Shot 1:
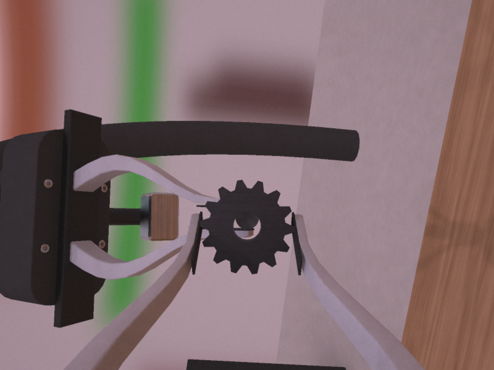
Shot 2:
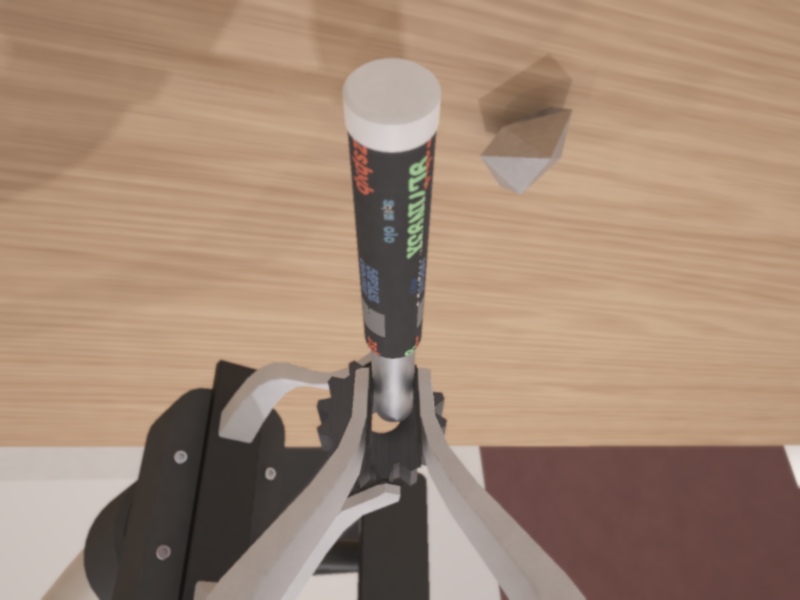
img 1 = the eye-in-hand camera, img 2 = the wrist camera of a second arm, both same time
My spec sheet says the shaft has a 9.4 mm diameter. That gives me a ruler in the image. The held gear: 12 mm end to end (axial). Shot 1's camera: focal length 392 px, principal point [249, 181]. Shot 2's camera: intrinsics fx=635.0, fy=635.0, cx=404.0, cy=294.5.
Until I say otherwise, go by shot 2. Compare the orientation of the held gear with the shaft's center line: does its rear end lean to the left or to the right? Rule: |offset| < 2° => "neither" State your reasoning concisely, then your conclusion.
Leading end at [381, 413]
10 mm back along its center line: [382, 427]
If it were straight, that would be at [382, 427]
The difference has a component of 0.0 px to the right
At about 3.71 px/mm, that's 0.0 / 3.71 = 0.0 mm
Its rear end leans asin(0.0 / 10) = 0° that way
Answer: neither
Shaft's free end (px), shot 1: [247, 217]
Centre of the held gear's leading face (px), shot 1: [247, 225]
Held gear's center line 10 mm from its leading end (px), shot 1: [247, 226]
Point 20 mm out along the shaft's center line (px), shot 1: [247, 217]
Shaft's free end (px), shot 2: [393, 404]
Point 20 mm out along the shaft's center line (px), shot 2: [393, 433]
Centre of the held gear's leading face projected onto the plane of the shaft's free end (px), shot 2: [381, 404]
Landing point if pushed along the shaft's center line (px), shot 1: [247, 225]
